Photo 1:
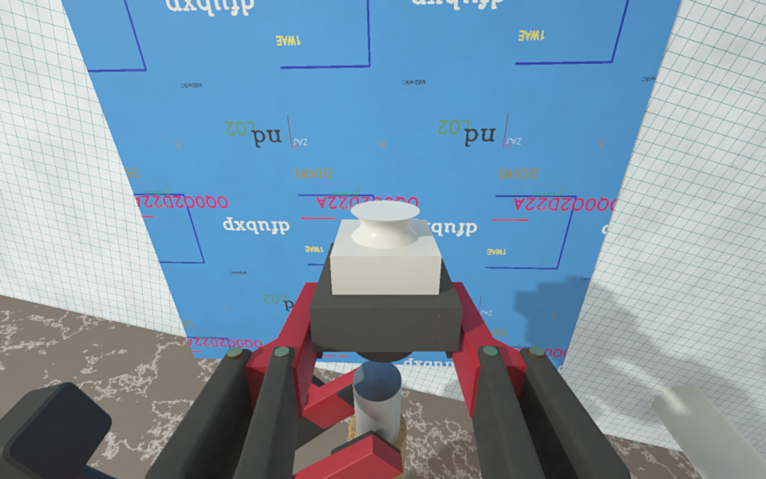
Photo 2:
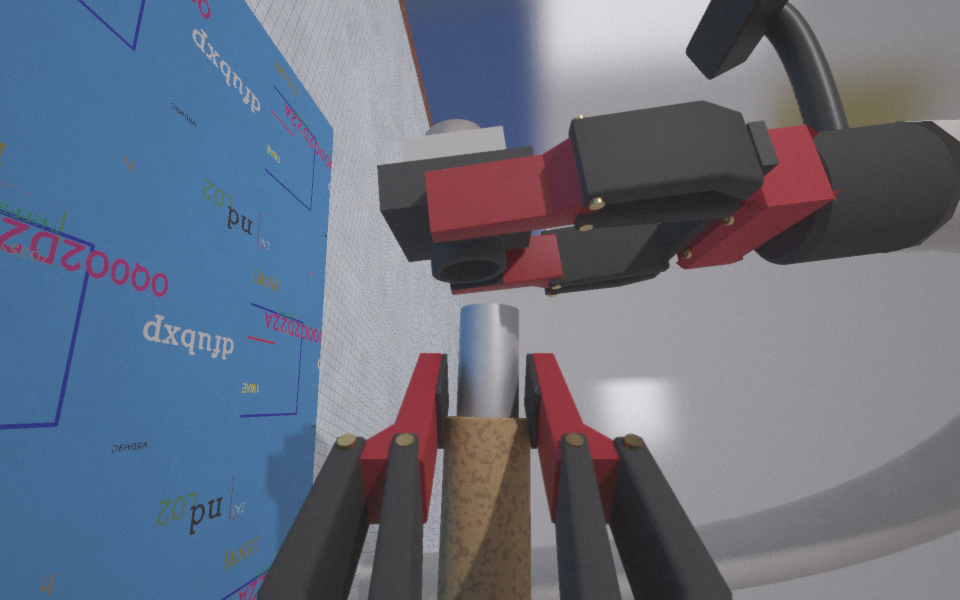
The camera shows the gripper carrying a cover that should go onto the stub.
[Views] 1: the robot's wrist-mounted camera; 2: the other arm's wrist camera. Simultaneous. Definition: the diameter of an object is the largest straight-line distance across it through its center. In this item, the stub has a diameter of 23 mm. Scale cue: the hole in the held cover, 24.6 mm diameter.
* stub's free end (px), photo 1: (377, 379)
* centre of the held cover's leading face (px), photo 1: (384, 339)
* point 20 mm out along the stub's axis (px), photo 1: (377, 349)
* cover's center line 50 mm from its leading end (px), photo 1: (384, 239)
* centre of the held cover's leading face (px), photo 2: (469, 271)
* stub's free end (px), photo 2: (489, 310)
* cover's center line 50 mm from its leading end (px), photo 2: (456, 165)
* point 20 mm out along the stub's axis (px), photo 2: (490, 262)
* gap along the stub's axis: 17 mm
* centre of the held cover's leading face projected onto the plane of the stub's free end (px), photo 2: (468, 312)
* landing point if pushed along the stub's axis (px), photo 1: (383, 364)

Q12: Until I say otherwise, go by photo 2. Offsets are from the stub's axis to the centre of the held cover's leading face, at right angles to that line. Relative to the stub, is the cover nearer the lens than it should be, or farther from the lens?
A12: Farther

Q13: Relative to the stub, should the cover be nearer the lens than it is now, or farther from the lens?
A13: Nearer

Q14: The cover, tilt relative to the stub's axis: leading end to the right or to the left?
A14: right

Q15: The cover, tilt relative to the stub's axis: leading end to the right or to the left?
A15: right

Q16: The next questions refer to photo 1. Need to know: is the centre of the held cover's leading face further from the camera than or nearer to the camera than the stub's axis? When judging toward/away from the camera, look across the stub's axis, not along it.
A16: further

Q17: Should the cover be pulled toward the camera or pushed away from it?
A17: pulled
